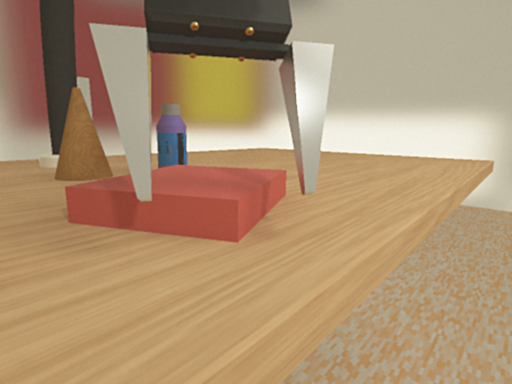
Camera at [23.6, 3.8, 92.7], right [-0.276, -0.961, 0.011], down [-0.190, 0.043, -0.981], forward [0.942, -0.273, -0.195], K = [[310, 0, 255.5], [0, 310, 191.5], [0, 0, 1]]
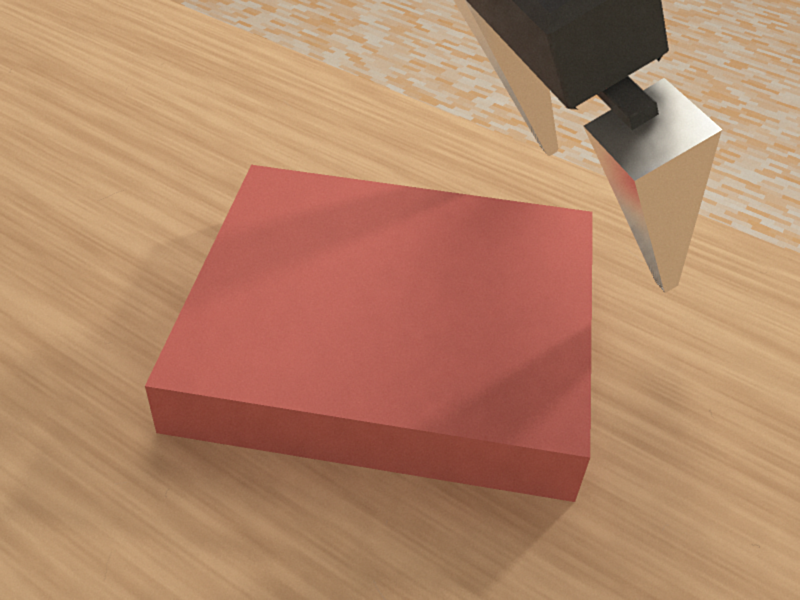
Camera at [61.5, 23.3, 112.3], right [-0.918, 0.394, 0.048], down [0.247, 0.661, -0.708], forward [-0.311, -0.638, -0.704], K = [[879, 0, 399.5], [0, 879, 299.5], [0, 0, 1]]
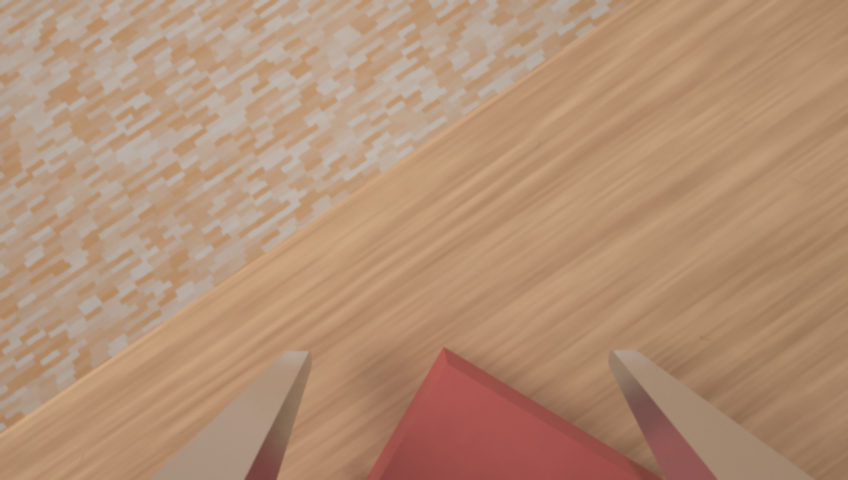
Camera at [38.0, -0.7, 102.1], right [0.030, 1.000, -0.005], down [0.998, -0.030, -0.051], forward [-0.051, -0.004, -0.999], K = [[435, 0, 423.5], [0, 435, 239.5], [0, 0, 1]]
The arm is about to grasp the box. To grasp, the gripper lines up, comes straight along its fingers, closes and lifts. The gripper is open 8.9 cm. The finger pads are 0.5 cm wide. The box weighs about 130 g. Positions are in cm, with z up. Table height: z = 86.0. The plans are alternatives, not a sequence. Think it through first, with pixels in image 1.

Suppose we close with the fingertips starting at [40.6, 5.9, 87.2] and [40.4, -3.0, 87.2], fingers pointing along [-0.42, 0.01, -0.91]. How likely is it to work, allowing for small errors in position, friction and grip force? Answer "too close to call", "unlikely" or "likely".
Open fingertips: [129, 234] and [286, 223]
Their height above the table: 1.2 cm
Way in: clear.
The fingers overlap it by 1.7 cm from their tips.
They meet a corner or a slope.
That's too steep for friction to hold.
Answer: unlikely

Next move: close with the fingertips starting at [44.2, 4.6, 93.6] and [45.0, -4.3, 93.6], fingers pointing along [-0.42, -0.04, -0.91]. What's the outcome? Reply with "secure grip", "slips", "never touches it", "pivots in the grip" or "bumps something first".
Open fingertips: [151, 115] and [281, 118]
Their height above the table: 7.6 cm
Way in: clear.
Between the pads: nothing. They close 5.3 cm short of it.
Answer: never touches it
